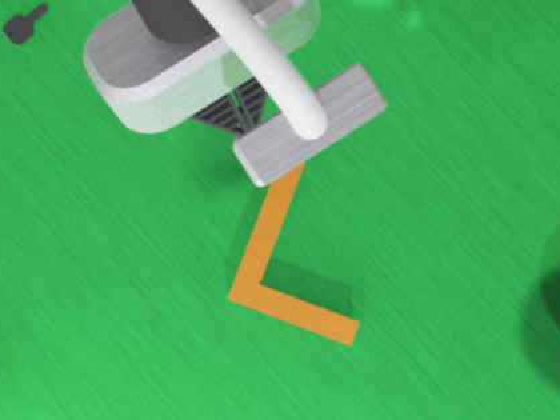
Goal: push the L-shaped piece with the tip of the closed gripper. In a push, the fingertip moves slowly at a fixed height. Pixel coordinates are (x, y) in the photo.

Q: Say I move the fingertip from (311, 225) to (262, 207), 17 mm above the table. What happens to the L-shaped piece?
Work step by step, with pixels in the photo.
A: In the photo, it goes mostly left.
The center of mass is at (283, 252).
The push's line passes above the center of mass.
Pushing left, above the center of mass, turns it counterclockwise.
Answer: It slides, and turns counterclockwise by about 20° (seen from above).
